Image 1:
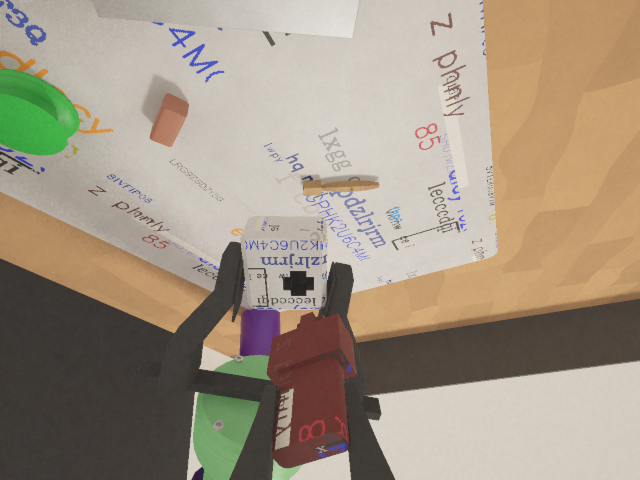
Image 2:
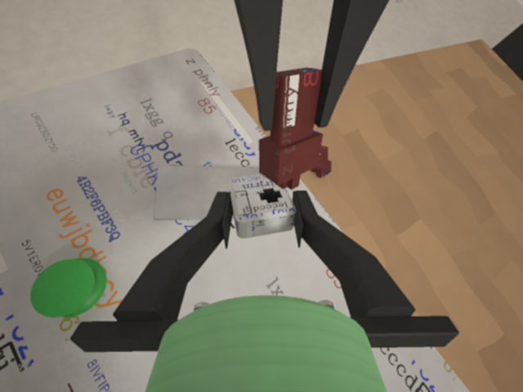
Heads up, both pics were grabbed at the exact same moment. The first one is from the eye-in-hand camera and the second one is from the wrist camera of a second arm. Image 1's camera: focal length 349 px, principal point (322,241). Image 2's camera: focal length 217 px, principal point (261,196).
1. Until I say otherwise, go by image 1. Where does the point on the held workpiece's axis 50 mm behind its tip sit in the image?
(310,445)
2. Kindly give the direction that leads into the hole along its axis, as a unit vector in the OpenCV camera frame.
[-0.01, -0.48, 0.87]
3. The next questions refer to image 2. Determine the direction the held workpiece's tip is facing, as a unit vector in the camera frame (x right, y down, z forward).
[0.00, 0.78, 0.63]
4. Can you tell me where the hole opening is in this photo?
(270,195)
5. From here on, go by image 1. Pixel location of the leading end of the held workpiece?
(312,323)
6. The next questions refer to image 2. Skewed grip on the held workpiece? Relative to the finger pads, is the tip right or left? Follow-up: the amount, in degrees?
right, 2 deg
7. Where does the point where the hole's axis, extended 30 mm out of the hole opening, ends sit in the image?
(272,150)
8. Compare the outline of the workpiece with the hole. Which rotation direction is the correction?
Clockwise
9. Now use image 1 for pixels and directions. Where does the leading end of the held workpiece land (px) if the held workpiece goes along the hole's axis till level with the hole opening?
(313,300)
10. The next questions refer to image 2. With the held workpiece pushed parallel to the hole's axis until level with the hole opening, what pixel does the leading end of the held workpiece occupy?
(285,203)
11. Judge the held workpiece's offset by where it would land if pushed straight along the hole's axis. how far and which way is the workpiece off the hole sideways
9 mm right
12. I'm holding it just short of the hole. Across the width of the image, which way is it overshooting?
To the right.
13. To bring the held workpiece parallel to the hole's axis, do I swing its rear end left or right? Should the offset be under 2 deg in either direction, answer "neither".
neither
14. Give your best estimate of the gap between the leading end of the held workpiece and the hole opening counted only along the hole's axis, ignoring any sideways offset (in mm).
15 mm
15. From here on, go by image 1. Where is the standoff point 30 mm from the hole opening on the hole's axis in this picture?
(293,334)
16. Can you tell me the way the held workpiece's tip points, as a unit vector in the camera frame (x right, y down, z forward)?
[-0.01, -0.45, 0.89]
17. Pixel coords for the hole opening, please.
(298,283)
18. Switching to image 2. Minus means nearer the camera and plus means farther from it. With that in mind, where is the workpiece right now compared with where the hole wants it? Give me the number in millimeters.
-6 mm
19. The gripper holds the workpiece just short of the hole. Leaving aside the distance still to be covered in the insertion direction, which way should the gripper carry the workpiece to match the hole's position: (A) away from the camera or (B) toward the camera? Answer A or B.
A
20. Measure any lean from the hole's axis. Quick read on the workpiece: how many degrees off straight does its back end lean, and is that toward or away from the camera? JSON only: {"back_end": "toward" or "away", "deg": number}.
{"back_end": "away", "deg": 2}
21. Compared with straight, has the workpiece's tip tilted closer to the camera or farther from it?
Closer to the camera.
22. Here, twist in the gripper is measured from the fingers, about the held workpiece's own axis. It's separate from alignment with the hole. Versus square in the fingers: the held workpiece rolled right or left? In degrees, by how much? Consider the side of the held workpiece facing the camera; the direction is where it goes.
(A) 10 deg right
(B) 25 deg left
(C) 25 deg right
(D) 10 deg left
C
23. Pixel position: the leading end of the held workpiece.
(287,183)
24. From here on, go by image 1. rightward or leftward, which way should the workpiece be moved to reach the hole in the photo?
leftward
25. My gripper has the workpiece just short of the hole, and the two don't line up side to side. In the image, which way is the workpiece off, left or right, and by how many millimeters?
Right, 7 mm
